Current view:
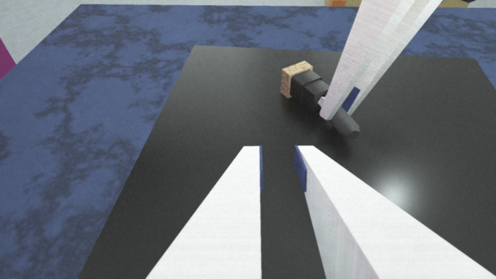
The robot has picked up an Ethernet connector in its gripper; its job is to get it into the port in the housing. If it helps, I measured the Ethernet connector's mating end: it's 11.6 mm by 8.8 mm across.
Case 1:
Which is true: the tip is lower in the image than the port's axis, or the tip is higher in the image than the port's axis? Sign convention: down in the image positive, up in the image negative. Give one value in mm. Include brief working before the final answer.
Tip at [324, 100], port at [322, 100]
Gap along the axis ≈ 1.4 mm
Pushed straight in, it lands at [323, 99]
Its miss has a component of 0.5 px up in the image
Scale that way ≈ 1.15 px/mm
Offset = 0.5 / 1.15 = 0.4 mm
=> -0.4
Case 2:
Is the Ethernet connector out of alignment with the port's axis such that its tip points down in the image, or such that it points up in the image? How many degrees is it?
Up, 8°
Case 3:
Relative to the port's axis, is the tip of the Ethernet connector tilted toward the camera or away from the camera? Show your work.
Tip at [324, 100]
30 mm back along its center line: [341, 121]
If it were straight, that would be at [347, 119]
The difference has a component of 2.7 px toward the camera
At about 0.58 px/mm, that's 2.7 / 0.58 = 4.7 mm
Its back end leans asin(4.7 / 30) = 9° that way, so its tip points away from the camera
=> Away
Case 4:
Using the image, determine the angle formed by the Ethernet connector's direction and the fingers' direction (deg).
98°
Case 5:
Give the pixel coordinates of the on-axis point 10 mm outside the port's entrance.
[330, 106]
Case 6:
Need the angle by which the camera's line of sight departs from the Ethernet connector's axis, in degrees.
48°
